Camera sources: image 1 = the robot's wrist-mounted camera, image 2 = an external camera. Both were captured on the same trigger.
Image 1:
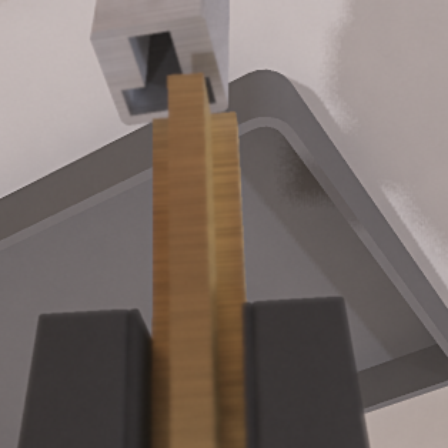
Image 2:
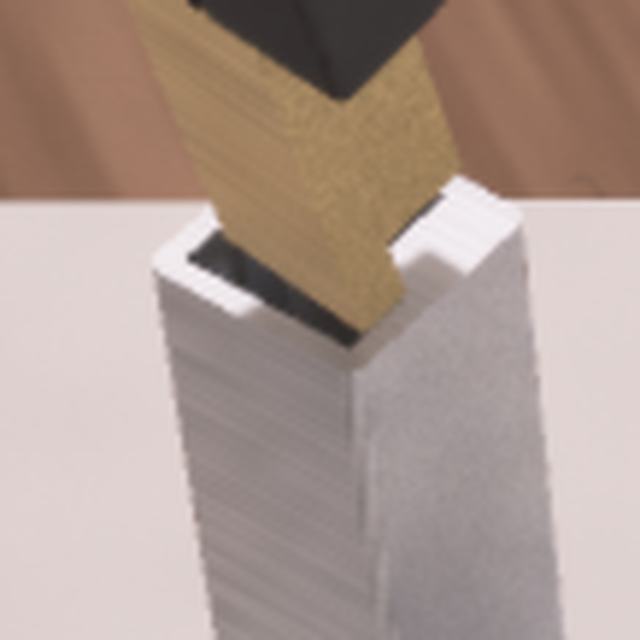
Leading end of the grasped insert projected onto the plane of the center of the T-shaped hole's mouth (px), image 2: (373, 284)
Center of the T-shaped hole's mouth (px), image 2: (338, 239)
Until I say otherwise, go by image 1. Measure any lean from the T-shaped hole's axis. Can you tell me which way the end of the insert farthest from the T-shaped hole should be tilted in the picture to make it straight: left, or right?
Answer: Left
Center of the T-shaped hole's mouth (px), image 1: (161, 73)
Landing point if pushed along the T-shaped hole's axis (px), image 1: (193, 78)
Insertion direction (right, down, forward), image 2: [-0.03, 0.75, 0.66]
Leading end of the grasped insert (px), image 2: (364, 217)
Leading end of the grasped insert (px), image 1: (191, 103)
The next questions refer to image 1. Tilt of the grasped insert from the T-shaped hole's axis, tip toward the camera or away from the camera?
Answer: Toward
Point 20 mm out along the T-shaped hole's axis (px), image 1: (152, 177)
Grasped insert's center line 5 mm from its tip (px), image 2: (344, 163)
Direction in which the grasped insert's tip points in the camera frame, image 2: [0.07, 0.62, 0.78]
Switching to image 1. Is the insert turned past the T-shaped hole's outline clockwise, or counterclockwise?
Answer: clockwise
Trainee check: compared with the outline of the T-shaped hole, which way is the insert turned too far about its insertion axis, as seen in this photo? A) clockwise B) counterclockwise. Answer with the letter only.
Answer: A
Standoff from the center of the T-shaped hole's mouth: 5 mm
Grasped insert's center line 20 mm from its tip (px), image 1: (194, 235)
